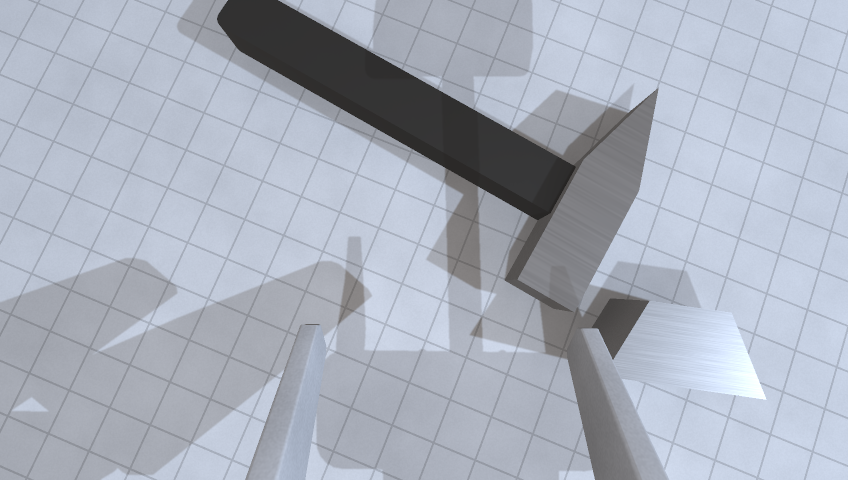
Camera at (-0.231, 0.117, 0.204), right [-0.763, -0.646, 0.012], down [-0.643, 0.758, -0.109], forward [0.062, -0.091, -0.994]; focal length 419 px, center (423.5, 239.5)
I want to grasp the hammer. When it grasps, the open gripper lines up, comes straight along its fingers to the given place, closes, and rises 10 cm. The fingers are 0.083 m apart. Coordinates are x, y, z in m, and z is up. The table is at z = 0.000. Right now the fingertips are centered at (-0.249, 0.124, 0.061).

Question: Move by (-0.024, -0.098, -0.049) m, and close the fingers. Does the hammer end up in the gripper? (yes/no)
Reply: no

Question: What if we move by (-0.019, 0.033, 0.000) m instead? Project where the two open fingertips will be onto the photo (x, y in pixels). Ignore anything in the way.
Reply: (297, 453) and (553, 456)

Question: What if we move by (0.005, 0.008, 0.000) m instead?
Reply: (296, 345) and (545, 348)
